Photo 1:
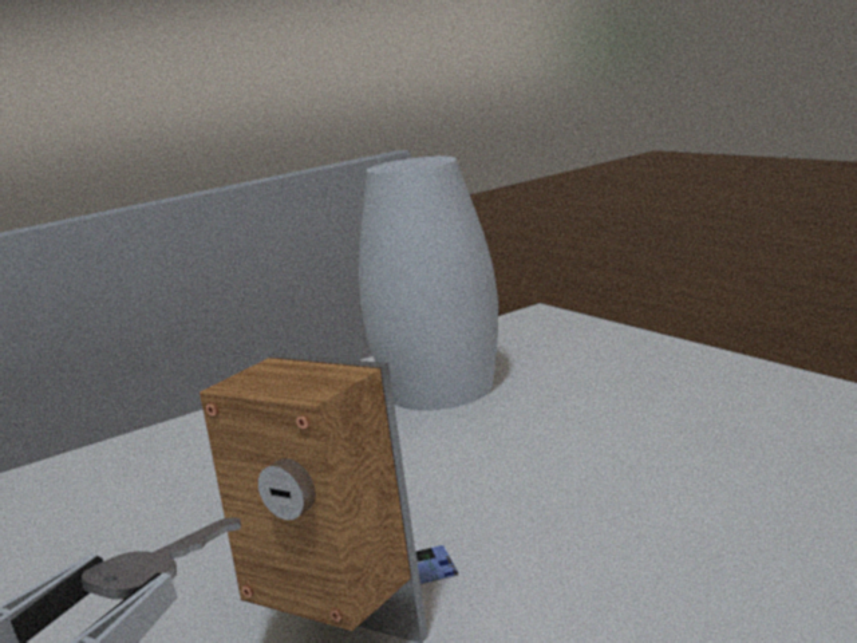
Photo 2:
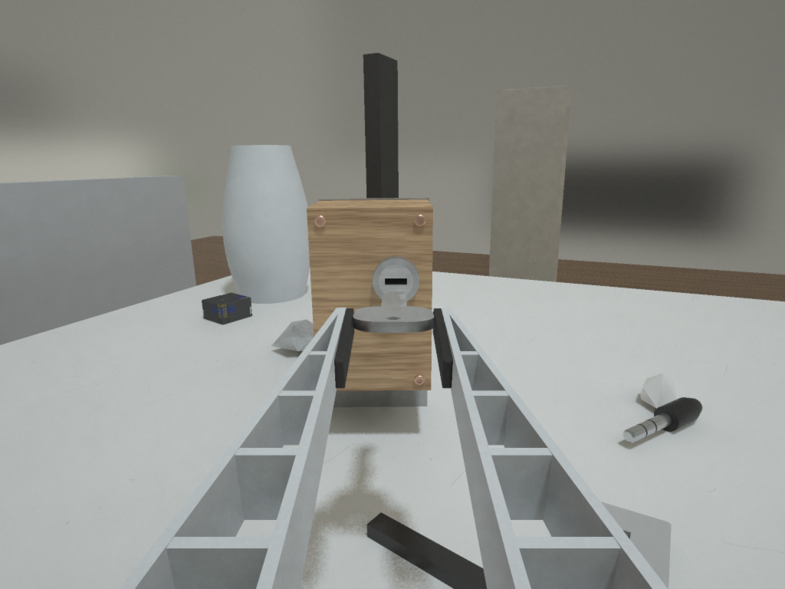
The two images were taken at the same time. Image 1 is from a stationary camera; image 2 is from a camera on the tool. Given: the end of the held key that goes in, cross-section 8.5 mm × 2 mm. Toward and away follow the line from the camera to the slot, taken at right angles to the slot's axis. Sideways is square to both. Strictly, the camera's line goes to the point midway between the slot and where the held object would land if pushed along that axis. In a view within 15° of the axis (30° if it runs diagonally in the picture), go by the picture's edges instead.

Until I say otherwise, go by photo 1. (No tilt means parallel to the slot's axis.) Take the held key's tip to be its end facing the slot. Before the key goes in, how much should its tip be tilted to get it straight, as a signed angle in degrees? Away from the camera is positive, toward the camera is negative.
-3°
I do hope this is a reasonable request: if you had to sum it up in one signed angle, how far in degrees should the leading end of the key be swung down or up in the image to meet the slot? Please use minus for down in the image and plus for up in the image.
+5°
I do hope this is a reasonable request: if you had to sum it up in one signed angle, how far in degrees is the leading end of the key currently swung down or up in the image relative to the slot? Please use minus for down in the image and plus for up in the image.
-5°
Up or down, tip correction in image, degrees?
Up 5°
